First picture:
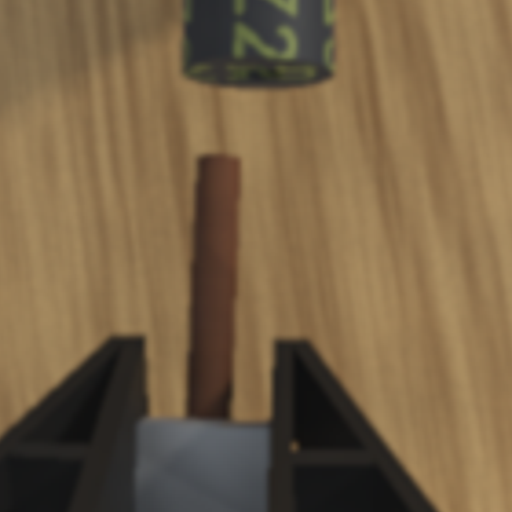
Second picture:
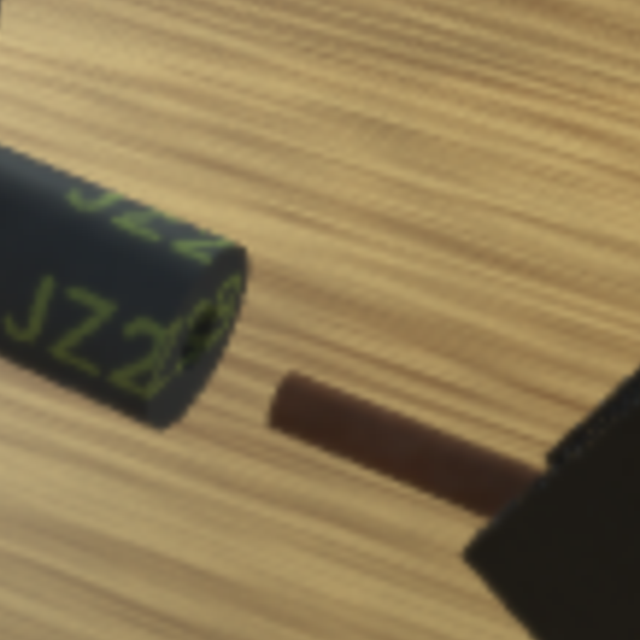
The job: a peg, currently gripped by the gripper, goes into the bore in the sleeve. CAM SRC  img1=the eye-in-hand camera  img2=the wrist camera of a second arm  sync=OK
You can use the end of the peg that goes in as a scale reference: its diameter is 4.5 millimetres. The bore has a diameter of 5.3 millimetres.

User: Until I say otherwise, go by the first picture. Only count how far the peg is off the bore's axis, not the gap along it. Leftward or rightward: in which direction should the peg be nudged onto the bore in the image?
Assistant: Rightward

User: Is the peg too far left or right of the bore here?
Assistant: left

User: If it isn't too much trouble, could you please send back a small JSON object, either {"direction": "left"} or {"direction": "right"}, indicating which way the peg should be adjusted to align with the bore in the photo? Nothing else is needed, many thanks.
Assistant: {"direction": "right"}

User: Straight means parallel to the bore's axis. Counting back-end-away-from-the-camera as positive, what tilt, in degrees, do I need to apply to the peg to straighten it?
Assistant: 3 degrees

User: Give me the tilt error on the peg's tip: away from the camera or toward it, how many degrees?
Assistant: Away from the camera, 3°

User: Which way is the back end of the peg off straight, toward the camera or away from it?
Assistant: Toward the camera, by 3°.
